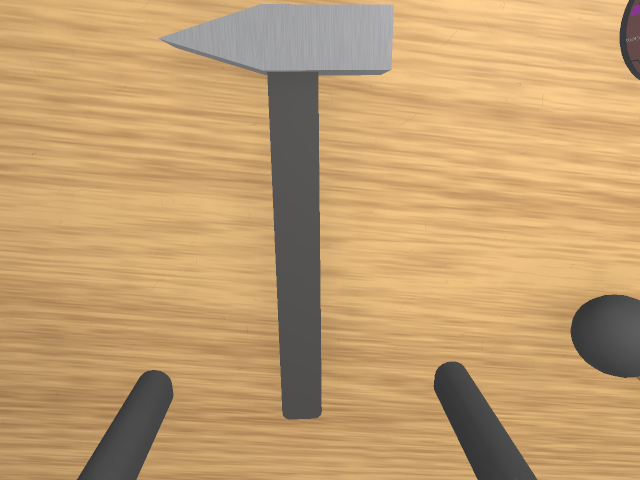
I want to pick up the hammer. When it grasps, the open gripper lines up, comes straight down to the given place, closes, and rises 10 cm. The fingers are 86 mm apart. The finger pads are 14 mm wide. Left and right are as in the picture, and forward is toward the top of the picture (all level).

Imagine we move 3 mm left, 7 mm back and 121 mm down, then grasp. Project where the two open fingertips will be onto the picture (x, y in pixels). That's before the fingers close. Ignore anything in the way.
(227, 271) and (367, 269)

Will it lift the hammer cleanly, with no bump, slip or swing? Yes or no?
No
